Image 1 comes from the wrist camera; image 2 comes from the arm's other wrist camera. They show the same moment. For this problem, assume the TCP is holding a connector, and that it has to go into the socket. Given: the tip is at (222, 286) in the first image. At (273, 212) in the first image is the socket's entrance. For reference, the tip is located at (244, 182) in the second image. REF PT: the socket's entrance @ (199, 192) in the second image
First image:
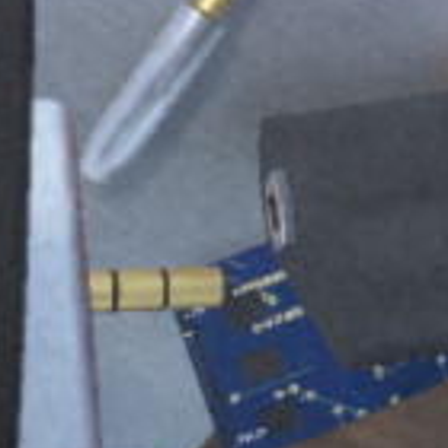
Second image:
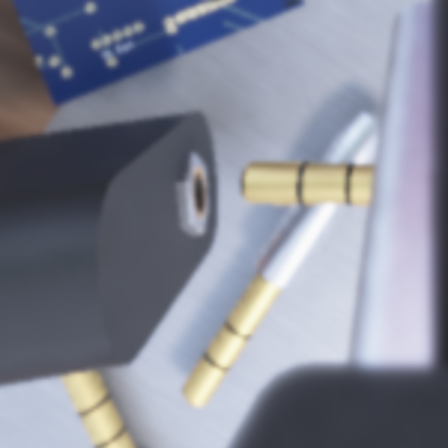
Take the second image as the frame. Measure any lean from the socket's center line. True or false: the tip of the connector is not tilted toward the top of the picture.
False
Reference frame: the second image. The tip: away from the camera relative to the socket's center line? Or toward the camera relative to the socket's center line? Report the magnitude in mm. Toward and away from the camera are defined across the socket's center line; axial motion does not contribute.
Toward, 18.4 mm
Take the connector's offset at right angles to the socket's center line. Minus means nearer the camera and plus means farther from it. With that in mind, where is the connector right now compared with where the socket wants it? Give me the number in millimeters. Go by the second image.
-18.4 mm
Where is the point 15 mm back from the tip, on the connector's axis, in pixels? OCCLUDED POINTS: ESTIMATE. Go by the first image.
(125, 290)
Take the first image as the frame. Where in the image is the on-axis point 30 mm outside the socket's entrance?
(92, 235)
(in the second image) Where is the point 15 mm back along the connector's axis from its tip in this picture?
(339, 183)
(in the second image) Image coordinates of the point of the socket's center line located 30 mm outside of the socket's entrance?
(372, 166)
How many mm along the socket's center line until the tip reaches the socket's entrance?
11.7 mm
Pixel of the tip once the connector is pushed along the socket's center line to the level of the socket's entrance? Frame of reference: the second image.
(169, 193)
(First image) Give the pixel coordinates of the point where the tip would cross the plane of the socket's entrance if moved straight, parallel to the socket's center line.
(298, 275)
